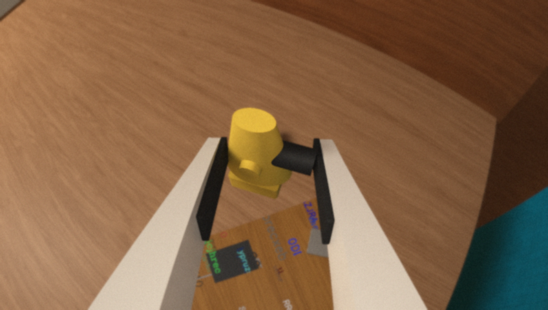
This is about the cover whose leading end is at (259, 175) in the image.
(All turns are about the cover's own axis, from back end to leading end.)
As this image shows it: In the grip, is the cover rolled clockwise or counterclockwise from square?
Clockwise
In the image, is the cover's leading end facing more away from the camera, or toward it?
Away
